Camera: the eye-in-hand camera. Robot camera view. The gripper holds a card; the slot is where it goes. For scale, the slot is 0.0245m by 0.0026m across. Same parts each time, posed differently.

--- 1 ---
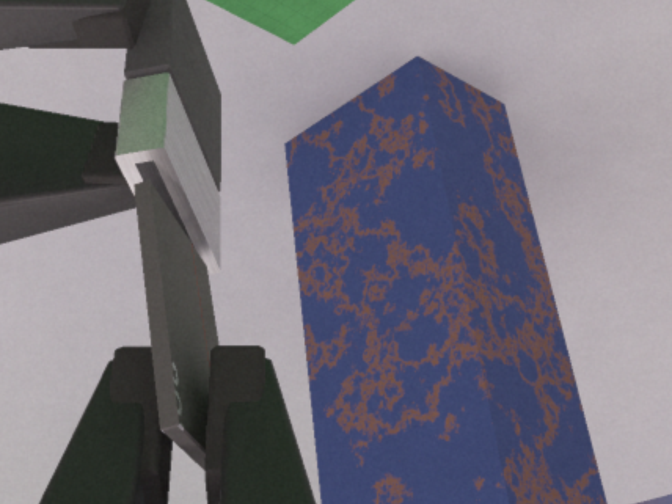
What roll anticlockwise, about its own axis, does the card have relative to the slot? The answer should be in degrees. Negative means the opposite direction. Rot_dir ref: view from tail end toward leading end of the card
+3
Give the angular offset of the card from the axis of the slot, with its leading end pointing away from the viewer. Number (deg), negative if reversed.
-4
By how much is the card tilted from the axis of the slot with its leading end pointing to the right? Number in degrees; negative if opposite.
-9
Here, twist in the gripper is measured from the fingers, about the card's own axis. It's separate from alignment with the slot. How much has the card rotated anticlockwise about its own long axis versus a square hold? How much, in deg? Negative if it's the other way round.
+14
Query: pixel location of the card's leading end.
[172, 227]
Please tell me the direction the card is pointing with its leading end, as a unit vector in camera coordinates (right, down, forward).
[-0.18, -0.77, 0.61]

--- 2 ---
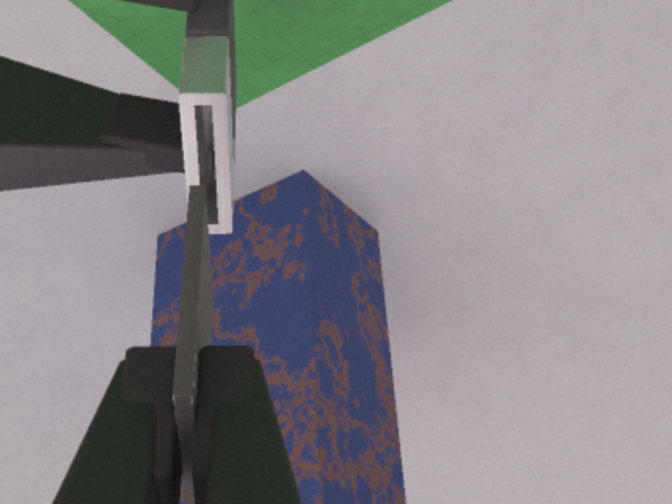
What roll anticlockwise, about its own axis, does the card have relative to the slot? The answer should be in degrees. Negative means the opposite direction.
0
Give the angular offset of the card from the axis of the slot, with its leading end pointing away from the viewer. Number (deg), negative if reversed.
0
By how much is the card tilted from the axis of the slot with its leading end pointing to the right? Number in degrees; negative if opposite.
0
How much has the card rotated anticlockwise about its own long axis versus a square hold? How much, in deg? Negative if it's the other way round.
0
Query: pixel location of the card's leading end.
[202, 246]
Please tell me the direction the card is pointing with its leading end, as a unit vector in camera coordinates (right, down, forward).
[-0.01, -0.64, 0.76]

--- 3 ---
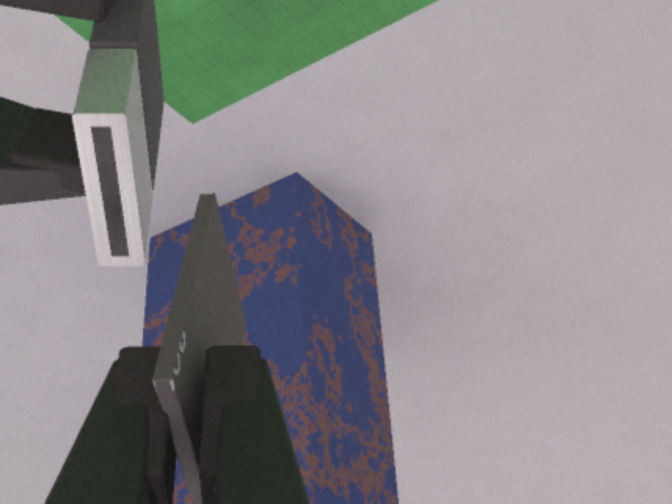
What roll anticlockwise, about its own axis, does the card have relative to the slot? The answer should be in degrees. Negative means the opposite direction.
+9
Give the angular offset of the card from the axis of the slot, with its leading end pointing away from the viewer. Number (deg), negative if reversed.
+5
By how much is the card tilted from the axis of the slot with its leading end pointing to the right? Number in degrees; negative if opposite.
+7
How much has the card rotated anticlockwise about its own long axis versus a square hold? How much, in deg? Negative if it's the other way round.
+9
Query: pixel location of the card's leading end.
[224, 260]
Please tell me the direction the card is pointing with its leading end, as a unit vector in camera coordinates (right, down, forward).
[0.09, -0.56, 0.83]

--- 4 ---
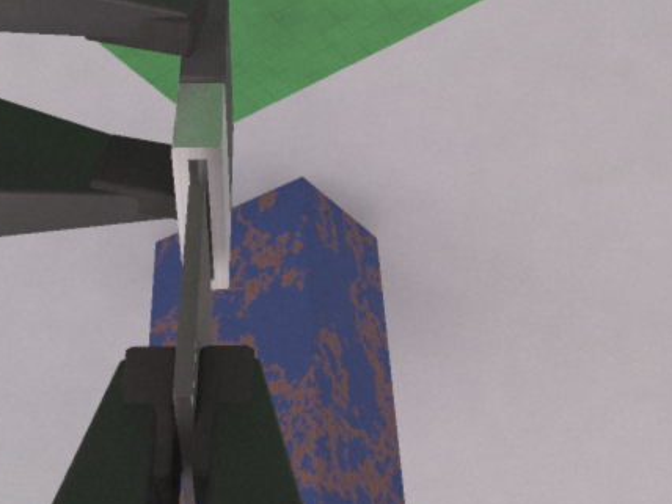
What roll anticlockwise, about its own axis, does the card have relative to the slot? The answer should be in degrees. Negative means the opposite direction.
0
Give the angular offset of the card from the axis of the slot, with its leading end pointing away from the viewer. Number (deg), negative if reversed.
0
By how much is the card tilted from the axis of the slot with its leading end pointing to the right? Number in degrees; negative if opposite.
0
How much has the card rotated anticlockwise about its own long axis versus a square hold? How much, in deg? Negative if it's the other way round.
0
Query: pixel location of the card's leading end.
[201, 247]
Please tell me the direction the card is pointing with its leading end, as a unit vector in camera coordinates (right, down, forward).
[-0.02, -0.64, 0.77]
